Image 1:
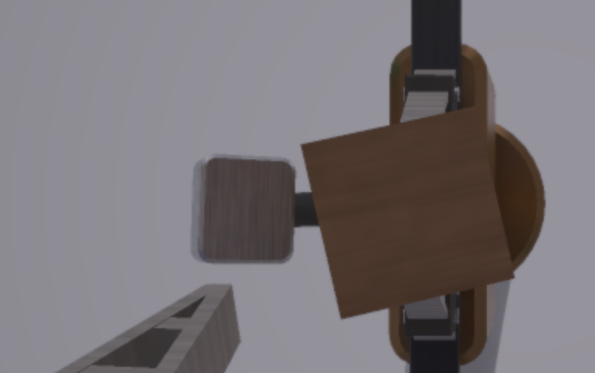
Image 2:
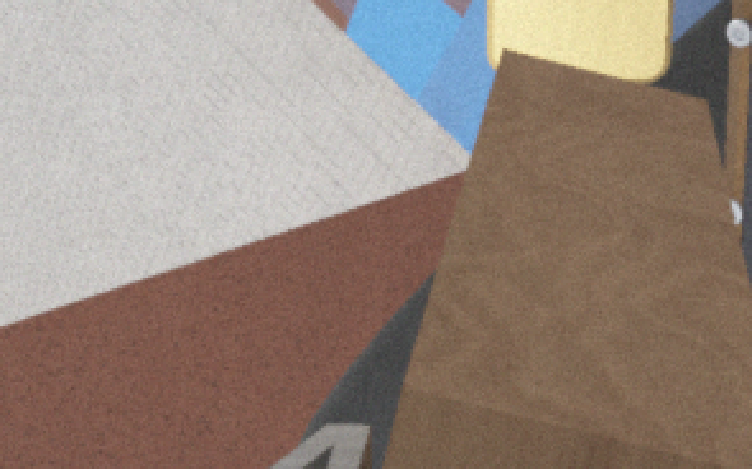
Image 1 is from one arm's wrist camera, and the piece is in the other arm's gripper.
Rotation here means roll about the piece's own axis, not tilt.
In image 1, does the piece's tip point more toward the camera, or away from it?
toward
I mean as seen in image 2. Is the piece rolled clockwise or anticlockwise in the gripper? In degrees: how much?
13 deg clockwise
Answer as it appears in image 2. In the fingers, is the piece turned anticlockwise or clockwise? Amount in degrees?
13 deg clockwise
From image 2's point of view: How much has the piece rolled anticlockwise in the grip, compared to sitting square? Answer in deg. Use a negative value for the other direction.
-13
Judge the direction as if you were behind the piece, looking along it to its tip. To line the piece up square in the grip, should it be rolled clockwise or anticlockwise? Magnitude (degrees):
13 deg anticlockwise
